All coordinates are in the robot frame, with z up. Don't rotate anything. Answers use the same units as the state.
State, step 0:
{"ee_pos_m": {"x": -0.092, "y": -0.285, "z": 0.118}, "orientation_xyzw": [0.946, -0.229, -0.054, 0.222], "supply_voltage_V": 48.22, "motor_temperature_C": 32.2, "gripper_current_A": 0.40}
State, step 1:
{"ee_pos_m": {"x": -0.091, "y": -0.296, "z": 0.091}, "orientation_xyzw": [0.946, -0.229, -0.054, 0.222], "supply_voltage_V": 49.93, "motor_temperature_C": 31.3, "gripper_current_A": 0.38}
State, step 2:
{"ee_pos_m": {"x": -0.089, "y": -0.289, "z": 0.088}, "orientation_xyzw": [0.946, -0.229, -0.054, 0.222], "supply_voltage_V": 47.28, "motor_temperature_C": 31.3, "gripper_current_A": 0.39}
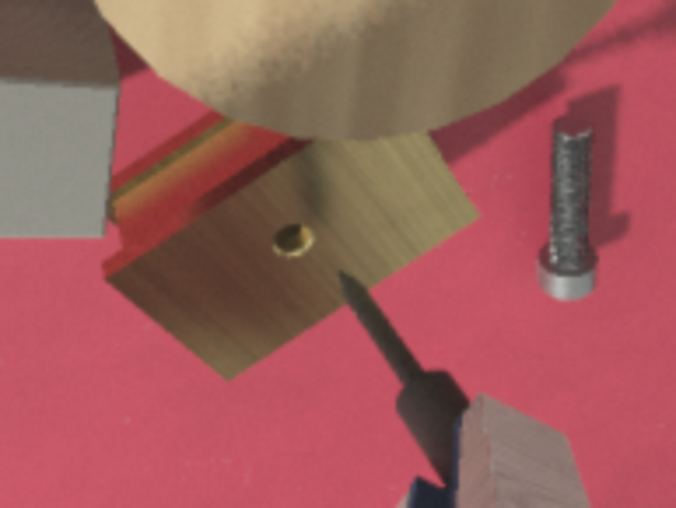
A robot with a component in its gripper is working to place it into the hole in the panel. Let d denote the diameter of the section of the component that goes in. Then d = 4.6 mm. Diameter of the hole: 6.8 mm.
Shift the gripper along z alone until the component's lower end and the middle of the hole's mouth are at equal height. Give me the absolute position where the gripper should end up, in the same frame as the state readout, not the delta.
{"x": -0.089, "y": -0.289, "z": 0.081}
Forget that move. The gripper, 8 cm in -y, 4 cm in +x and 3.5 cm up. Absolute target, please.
{"x": -0.049, "y": -0.369, "z": 0.123}
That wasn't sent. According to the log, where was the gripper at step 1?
{"x": -0.091, "y": -0.296, "z": 0.091}
